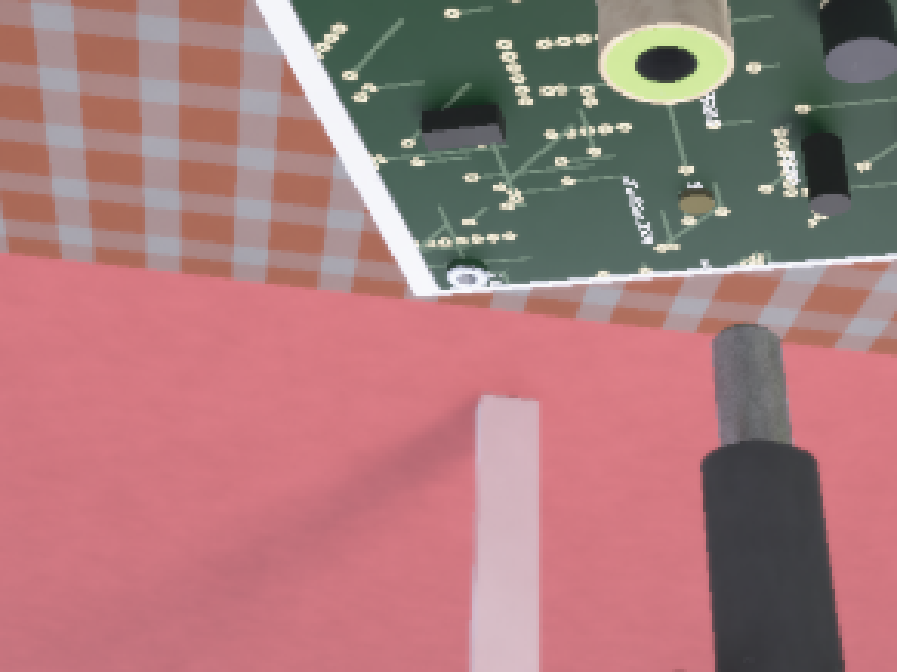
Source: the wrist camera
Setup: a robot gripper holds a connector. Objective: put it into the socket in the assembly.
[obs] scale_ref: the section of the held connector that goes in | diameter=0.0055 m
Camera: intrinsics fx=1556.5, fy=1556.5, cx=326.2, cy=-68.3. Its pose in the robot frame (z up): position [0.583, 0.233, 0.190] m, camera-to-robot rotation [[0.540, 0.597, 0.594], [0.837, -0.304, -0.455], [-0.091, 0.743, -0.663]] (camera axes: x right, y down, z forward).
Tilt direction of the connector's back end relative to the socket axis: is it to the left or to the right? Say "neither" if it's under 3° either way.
neither

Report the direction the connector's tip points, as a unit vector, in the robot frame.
[0.02, -0.01, -1.00]

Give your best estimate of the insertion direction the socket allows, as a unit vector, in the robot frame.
[0.00, 0.00, -1.00]

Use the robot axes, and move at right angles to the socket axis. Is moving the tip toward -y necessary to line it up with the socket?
yes

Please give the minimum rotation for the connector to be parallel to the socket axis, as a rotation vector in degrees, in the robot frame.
[1, 1, 0]
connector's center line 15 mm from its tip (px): (764, 518)
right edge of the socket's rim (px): (697, 62)
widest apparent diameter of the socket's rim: 63 px
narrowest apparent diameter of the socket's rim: 37 px
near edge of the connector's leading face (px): (744, 322)
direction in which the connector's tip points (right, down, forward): [0.09, -0.73, 0.68]
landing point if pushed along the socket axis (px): (719, 64)
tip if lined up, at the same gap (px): (684, 333)
